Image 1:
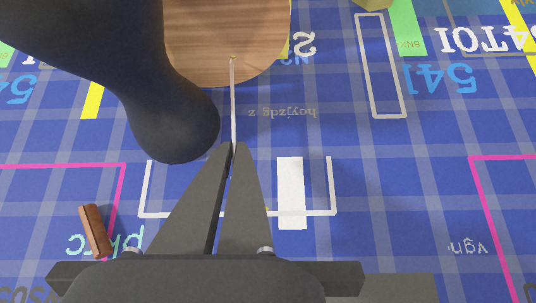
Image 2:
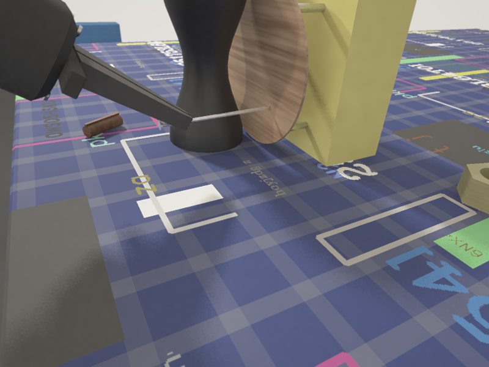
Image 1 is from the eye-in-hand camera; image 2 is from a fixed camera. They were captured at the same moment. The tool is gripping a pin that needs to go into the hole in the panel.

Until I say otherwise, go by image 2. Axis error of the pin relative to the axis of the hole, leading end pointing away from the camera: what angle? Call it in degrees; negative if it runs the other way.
4
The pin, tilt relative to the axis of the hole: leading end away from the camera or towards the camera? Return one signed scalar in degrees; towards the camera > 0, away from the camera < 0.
-4
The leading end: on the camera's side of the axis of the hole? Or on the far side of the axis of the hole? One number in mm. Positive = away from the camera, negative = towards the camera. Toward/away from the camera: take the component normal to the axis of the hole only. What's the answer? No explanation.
1
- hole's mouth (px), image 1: (233, 57)
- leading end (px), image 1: (231, 58)
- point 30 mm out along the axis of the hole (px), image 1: (230, 99)
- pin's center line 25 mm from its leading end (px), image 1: (232, 92)
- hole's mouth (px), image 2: (270, 108)
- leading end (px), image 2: (267, 107)
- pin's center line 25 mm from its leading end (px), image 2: (236, 112)
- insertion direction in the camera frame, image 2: [0.88, -0.21, 0.41]
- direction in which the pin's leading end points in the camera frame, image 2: [0.85, -0.24, 0.47]
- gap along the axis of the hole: 1 mm
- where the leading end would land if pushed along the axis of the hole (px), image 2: (269, 107)
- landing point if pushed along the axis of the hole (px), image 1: (231, 56)
